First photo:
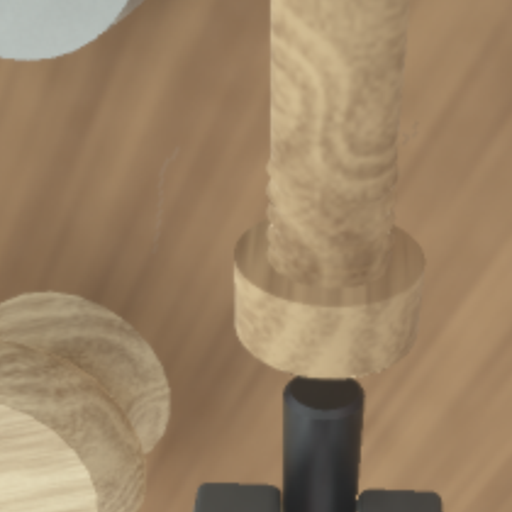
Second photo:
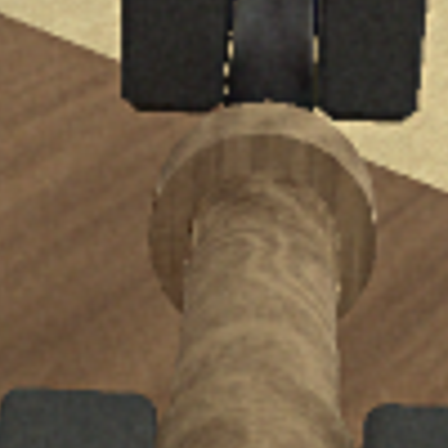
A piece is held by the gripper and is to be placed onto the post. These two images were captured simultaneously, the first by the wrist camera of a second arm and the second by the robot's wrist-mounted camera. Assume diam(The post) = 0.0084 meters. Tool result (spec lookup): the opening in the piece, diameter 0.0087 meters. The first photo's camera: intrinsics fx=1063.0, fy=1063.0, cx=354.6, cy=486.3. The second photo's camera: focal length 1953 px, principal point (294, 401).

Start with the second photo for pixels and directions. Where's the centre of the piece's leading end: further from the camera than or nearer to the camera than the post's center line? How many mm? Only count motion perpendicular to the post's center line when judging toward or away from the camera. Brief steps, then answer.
The second photo: leading end at (264, 205), post at (266, 163)
The first photo: leading end at (326, 326), post at (324, 389)
Let g be the gap along the axis, d the offset away from the second photo's camera, and s the offset to the right in the second photo
s ≈ 0.0 mm
In the second photo it looks 3.5 mm out along the axis: 0.34 g + 0.94 d = 3.5
In the first photo it looks 6.1 mm out along the axis: 0.8 g + 0.6 d = 6.1
Solving: g = 6.6 mm, d = 1.3 mm
So: Further, 1.3 mm
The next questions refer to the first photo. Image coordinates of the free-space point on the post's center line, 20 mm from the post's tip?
(331, 210)
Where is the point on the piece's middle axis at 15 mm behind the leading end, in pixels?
(332, 185)
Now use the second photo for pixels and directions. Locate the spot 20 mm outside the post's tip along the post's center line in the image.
(262, 253)
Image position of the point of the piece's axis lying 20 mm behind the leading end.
(259, 304)
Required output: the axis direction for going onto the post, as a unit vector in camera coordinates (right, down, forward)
[0.00, -0.45, 0.89]
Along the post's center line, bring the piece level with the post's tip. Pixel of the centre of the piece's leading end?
(266, 177)
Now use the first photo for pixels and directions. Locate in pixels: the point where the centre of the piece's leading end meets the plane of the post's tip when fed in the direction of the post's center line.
(324, 381)
